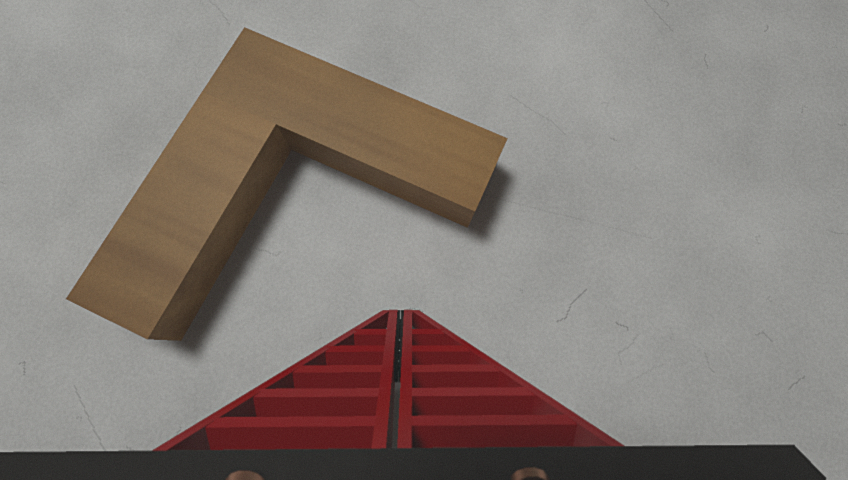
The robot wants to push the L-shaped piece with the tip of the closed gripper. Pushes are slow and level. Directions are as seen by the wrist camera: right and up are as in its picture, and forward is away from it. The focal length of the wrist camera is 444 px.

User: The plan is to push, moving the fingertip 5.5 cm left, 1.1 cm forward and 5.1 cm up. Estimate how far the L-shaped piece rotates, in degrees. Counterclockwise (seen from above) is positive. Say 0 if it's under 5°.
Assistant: -33
